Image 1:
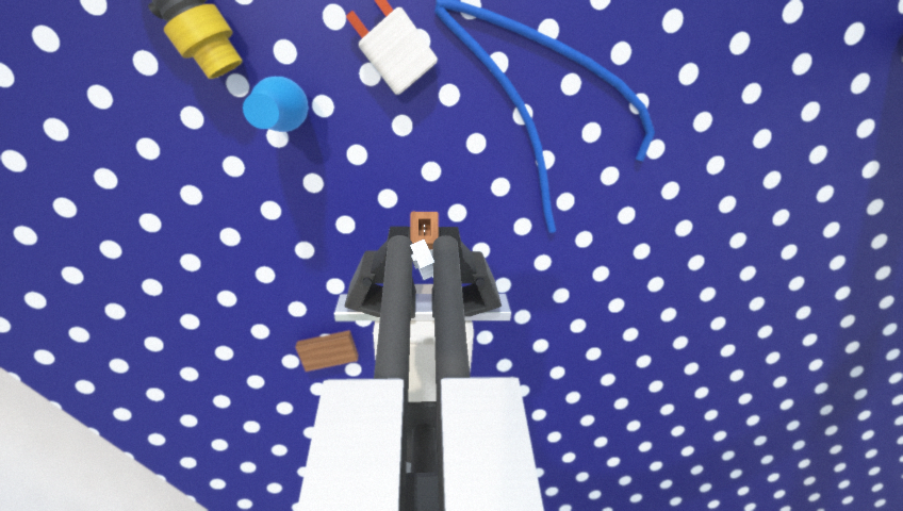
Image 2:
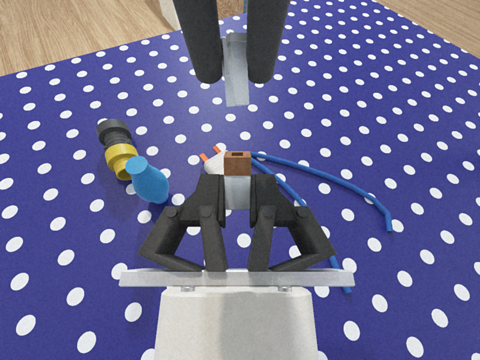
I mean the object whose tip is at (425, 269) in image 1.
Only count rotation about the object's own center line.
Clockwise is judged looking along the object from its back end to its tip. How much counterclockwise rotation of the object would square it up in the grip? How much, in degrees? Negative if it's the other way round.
-23.2

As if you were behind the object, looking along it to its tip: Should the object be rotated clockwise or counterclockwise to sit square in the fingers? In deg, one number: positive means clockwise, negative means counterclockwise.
23.2

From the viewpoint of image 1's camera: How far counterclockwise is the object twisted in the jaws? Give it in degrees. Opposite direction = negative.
23.2

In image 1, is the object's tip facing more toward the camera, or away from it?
away

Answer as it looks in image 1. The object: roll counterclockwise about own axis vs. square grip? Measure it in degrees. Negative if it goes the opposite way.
23.2
